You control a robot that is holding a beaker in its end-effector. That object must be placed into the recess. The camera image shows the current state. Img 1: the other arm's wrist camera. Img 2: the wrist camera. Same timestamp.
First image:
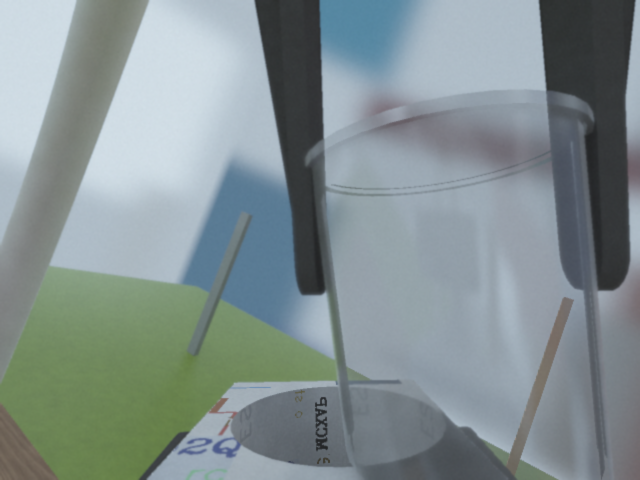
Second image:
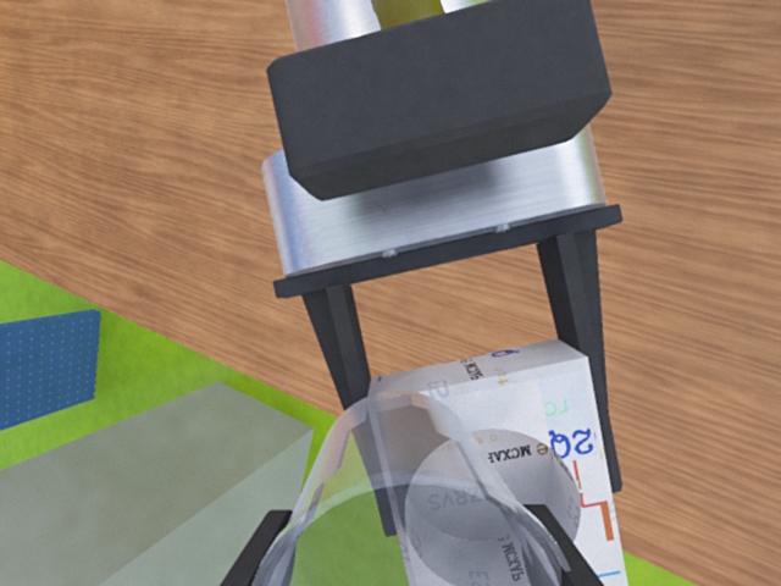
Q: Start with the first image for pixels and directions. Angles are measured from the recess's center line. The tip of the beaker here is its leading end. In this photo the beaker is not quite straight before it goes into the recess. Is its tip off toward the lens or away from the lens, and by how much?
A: Away from the lens, 2.0°
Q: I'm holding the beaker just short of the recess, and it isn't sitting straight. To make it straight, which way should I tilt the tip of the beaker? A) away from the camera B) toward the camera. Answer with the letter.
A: B
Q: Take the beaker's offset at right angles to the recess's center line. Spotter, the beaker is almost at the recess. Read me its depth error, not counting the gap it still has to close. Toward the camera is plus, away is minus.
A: +16 mm
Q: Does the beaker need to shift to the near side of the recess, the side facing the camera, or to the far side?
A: far
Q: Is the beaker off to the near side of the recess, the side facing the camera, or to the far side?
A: near
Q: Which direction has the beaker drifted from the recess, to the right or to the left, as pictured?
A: It has drifted to the right.
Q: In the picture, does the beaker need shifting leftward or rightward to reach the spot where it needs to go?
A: It needs shifting leftward.
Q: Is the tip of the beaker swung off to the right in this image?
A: Yes.
